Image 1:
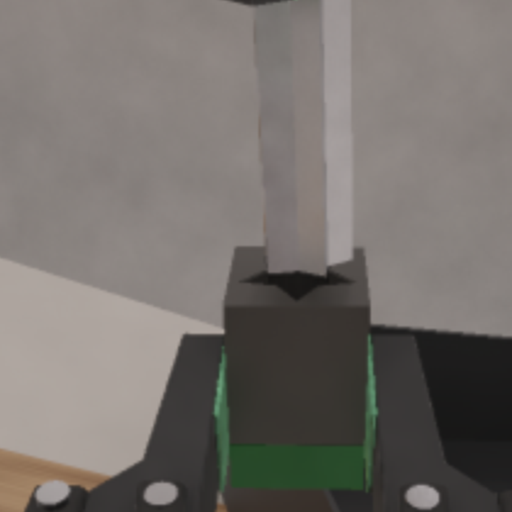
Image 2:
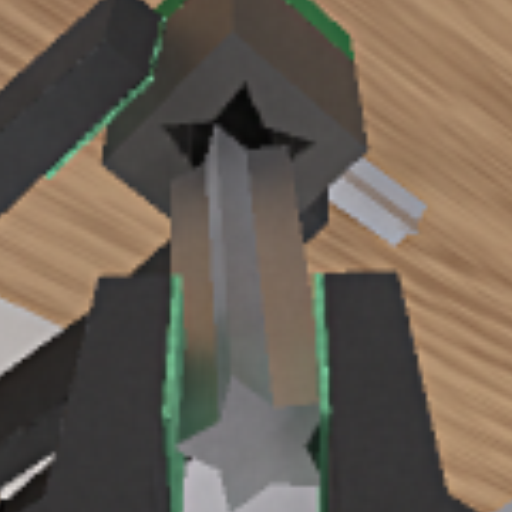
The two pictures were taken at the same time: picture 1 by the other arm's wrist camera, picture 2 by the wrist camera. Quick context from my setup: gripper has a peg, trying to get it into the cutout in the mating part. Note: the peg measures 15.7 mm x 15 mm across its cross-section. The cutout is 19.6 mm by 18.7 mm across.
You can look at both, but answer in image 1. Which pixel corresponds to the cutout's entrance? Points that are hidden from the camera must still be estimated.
(298,274)
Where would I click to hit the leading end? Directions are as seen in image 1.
(305,262)
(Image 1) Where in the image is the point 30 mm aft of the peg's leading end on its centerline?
(299,81)
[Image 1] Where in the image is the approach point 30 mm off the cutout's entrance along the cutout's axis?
(298,101)
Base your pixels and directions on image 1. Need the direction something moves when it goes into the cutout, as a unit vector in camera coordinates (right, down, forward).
[0.00, 0.87, 0.50]
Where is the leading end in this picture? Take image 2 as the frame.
(234,180)
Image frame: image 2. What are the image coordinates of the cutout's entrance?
(234,157)
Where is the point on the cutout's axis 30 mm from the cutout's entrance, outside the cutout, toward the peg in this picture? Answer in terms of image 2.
(235,279)
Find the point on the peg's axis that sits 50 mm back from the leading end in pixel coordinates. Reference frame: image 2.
(251,376)
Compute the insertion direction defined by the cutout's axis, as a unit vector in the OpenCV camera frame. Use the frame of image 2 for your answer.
[-0.01, -0.57, 0.82]
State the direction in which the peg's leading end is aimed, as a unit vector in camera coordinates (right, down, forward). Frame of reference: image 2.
[-0.04, -0.50, 0.86]
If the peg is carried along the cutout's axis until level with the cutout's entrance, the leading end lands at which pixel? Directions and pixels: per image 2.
(234,170)
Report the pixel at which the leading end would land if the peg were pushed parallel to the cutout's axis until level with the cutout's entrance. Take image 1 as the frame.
(305,277)
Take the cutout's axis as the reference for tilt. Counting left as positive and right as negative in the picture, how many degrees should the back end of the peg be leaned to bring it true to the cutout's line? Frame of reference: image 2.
1.8°
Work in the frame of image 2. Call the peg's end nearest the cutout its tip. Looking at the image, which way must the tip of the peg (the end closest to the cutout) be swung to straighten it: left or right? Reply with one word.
right
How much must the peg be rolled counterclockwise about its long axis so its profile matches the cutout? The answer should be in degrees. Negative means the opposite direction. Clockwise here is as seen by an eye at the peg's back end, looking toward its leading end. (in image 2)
-24.2
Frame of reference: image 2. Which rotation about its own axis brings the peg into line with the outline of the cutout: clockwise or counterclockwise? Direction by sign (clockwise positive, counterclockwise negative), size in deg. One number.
24.2
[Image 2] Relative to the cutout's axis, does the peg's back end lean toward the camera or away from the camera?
Toward
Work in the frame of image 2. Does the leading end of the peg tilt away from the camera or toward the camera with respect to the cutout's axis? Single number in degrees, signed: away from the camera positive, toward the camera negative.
4.8
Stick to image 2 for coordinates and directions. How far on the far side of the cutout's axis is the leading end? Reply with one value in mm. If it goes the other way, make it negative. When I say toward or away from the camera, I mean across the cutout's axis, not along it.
1.8
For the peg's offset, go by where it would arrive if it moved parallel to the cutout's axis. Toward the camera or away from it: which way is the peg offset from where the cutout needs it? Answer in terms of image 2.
Away
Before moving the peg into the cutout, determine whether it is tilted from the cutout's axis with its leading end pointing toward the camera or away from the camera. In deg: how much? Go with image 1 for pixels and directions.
Toward, 4.8°
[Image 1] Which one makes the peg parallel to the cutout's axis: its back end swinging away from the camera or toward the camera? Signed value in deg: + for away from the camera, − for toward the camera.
-4.8
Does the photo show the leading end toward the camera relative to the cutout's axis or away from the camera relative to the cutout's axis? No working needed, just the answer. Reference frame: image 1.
Toward
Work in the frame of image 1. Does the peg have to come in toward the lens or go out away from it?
out
